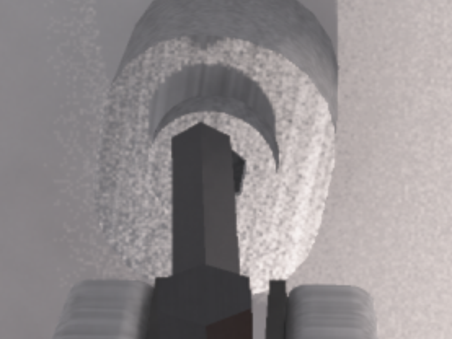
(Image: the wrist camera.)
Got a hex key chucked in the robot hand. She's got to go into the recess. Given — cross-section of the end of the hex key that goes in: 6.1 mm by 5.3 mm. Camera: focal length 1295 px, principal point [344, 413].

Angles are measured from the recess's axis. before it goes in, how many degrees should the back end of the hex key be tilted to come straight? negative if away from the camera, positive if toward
+2°

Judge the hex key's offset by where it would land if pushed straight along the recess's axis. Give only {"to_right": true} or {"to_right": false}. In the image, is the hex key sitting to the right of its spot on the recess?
{"to_right": false}

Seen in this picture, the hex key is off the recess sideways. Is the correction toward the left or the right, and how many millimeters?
Toward the right, 1 mm

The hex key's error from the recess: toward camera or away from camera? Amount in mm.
Toward camera, 5 mm.

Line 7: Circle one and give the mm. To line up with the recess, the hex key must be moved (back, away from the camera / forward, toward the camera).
Back, away from the camera, 5 mm

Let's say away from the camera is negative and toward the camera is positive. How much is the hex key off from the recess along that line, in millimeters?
+5 mm

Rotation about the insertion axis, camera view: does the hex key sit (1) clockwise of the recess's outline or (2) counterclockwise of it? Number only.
2

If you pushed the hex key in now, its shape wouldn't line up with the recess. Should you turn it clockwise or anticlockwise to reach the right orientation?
Turn it clockwise.

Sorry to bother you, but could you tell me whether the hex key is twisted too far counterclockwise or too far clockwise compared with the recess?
Counterclockwise

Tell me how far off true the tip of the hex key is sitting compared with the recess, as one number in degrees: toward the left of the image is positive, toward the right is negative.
8°
